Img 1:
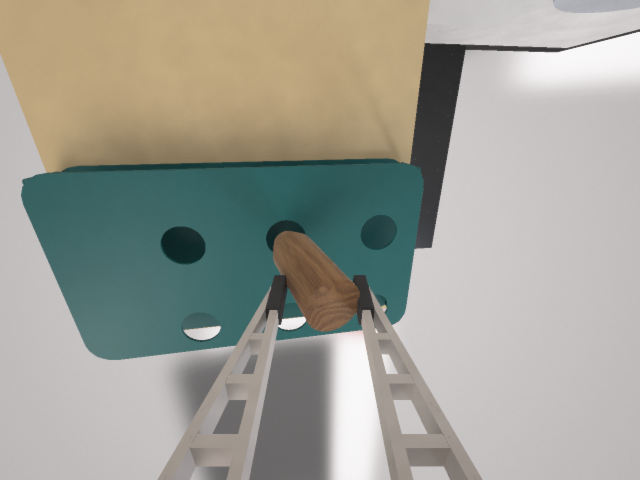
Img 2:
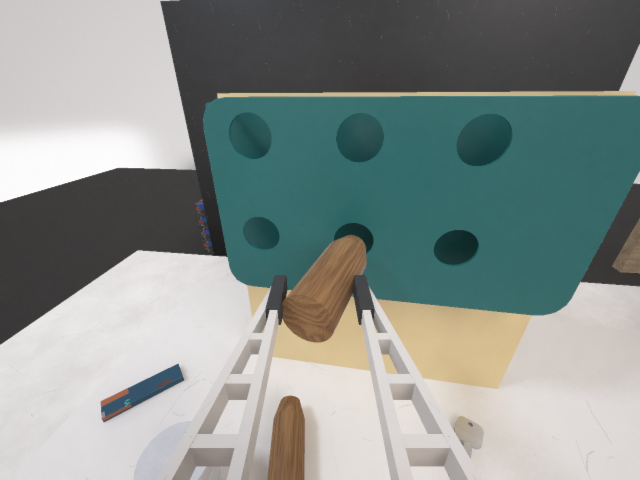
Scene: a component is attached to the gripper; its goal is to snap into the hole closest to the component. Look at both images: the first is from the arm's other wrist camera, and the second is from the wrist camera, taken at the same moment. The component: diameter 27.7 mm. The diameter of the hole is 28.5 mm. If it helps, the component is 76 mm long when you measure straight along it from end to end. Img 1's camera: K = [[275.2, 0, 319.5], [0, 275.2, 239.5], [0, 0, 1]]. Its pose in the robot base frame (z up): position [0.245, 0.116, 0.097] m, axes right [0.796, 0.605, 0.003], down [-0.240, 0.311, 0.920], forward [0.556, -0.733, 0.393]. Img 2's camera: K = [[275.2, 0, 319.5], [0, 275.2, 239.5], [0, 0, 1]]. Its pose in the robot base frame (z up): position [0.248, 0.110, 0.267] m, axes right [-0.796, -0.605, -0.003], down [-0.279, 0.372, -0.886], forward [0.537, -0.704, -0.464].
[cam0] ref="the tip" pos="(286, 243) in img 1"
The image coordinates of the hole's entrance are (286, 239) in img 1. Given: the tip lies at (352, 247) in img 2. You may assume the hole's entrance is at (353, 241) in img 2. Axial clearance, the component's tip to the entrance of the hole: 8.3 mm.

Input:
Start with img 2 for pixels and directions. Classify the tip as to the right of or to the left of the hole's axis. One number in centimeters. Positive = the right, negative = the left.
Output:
0.01
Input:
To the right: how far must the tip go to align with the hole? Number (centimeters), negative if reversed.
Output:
-0.01
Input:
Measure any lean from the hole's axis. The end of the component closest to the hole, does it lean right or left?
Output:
It leans right.
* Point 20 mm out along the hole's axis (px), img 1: (288, 250)
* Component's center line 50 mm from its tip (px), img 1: (313, 278)
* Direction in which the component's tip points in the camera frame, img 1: [-0.38, -0.37, 0.85]
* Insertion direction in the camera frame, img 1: [-0.17, -0.39, 0.91]
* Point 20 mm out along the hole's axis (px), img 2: (351, 255)
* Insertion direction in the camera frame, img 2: [0.17, -0.46, 0.87]
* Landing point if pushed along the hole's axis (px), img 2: (353, 241)
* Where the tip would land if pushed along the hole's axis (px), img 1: (286, 238)
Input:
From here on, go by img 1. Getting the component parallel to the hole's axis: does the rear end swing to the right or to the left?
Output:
Left
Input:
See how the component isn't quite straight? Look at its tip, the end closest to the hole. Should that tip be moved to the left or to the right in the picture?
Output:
Right
